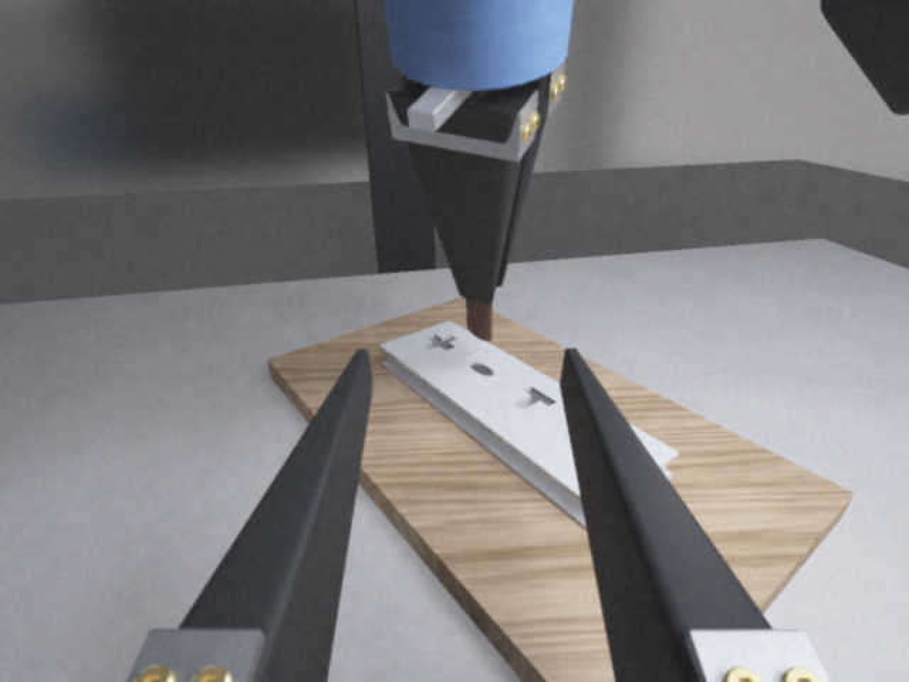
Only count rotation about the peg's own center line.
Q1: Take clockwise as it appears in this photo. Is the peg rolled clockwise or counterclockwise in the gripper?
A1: Clockwise
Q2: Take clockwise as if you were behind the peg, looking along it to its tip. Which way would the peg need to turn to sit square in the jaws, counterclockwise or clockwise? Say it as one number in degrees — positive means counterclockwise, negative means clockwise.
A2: 24
